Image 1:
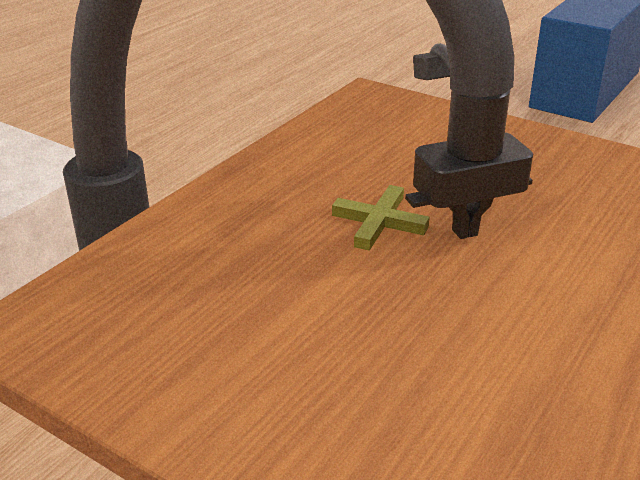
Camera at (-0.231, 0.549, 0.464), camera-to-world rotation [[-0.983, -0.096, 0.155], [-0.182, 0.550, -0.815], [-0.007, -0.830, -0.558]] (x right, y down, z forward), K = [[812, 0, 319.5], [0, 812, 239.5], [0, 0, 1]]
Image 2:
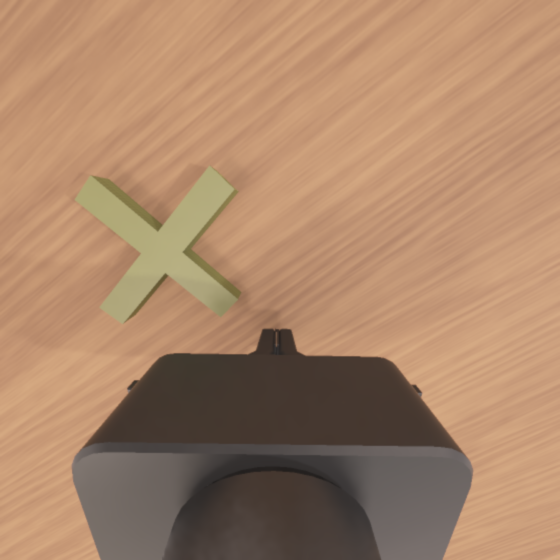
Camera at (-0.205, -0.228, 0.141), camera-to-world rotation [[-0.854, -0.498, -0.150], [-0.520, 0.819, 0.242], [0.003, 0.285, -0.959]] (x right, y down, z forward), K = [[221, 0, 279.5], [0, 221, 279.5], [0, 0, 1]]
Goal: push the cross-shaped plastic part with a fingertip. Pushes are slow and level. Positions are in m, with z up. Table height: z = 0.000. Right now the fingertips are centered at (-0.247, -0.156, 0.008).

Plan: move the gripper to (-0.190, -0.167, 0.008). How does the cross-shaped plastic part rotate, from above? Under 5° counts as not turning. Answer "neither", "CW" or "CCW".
neither
